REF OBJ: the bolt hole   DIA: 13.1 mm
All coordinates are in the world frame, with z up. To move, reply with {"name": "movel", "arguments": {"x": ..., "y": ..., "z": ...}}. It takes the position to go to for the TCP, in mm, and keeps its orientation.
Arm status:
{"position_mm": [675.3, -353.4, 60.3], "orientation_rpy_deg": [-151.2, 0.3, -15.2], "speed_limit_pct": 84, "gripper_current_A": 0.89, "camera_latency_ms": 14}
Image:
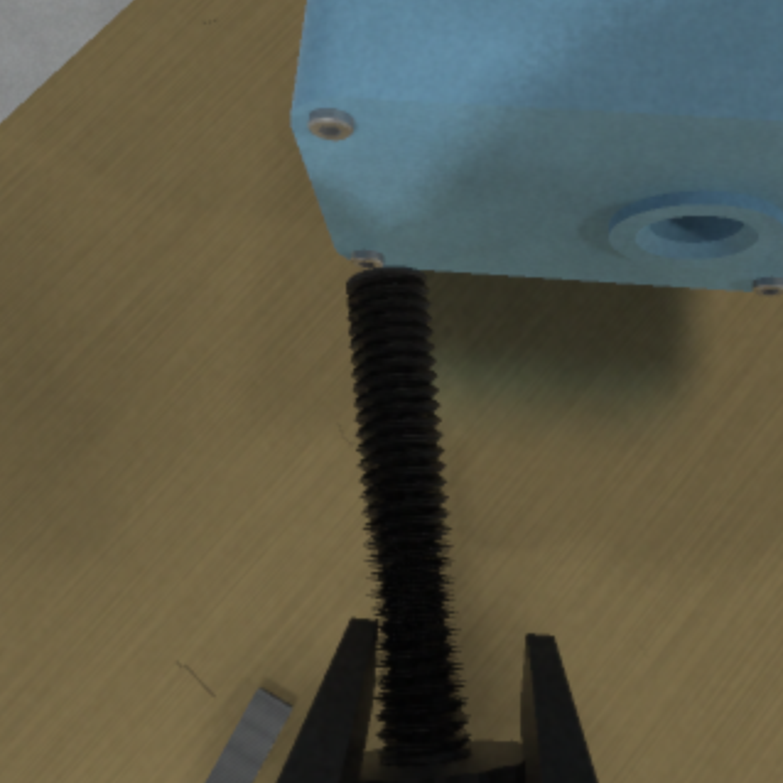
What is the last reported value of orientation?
[-151.2, 0.3, -15.2]
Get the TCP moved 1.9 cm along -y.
{"name": "movel", "arguments": {"x": 675.3, "y": -372.4, "z": 60.3}}
